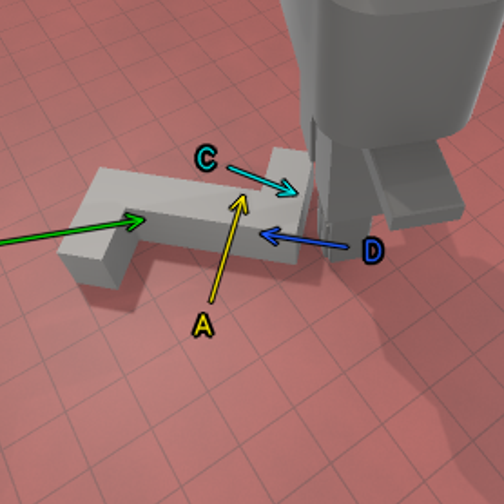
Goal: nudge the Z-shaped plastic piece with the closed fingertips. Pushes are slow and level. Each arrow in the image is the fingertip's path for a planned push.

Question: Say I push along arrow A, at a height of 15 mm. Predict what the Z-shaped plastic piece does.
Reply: It slides, and turns counterclockwise by about 30° (seen from above).
